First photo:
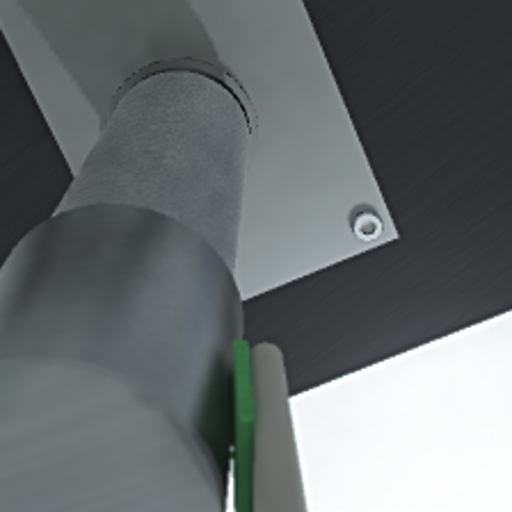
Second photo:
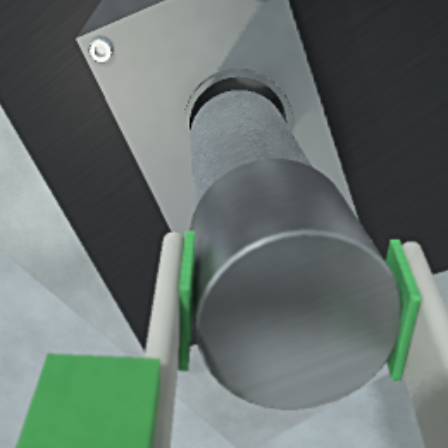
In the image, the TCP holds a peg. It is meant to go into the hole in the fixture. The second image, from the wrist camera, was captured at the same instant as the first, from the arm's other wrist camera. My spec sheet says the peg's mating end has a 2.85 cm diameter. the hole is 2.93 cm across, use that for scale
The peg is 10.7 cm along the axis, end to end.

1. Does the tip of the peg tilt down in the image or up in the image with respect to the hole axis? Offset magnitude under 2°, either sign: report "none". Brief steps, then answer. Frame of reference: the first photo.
Tip at (179, 139)
50 mm back along its center line: (143, 246)
If it were straight, that would be at (168, 208)
The difference has a component of 39.3 px down in the image
At about 6.28 px/mm, that's 39.3 / 6.28 = 6.3 mm
Its back end leans asin(6.3 / 50) = 7° that way, so its tip points up in the image
Final answer: Up
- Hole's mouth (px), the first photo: (181, 136)
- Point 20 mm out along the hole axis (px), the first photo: (177, 157)
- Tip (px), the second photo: (237, 139)
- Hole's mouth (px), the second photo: (237, 125)
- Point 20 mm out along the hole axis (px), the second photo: (238, 152)
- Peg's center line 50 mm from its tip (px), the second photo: (257, 199)
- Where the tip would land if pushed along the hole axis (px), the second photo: (237, 128)
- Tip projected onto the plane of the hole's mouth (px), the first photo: (181, 131)
